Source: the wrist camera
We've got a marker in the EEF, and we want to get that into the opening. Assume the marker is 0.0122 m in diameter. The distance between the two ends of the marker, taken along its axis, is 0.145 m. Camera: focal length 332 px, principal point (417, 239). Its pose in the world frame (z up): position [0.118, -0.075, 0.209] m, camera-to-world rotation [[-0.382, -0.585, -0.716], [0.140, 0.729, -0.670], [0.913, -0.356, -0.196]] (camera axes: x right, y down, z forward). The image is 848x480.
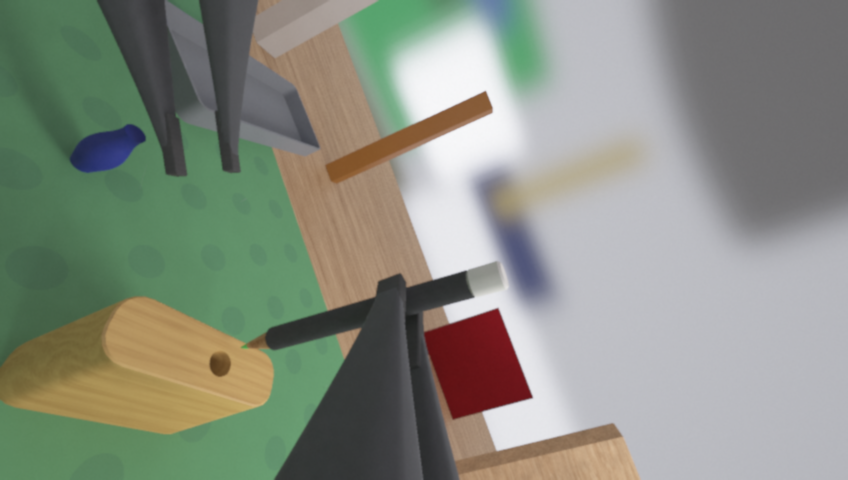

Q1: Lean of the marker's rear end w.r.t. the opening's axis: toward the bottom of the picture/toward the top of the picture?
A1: down
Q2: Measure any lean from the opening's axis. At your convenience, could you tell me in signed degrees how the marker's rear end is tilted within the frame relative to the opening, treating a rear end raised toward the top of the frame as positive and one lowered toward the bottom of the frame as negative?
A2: -3.3°
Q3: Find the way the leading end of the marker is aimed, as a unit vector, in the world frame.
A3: [-0.06, -0.11, -0.99]
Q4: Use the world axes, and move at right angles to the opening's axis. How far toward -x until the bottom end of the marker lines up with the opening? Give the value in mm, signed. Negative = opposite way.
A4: -7
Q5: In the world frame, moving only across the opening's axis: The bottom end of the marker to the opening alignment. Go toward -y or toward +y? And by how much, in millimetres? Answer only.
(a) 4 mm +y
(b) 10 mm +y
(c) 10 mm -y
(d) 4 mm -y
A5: b
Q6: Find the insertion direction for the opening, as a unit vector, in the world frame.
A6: [0.00, 0.00, -1.00]
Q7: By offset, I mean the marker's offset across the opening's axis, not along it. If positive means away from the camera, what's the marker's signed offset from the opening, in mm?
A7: +11 mm
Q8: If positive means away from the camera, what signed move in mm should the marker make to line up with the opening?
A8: -11 mm
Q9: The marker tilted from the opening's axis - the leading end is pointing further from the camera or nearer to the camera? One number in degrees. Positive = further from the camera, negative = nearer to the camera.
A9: +6.7
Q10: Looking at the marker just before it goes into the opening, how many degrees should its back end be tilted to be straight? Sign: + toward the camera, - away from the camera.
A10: -6.7°
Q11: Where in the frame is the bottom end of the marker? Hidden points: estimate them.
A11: (241, 347)
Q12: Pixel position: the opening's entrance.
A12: (220, 363)
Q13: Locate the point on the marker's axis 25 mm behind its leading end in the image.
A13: (277, 337)
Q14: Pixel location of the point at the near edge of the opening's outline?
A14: (209, 367)
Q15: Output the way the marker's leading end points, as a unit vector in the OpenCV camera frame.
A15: [-0.90, 0.31, 0.32]
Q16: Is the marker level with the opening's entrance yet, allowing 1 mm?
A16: no
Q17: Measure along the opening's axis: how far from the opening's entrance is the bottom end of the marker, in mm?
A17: 4 mm
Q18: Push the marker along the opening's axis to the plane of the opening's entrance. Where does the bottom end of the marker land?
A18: (235, 349)
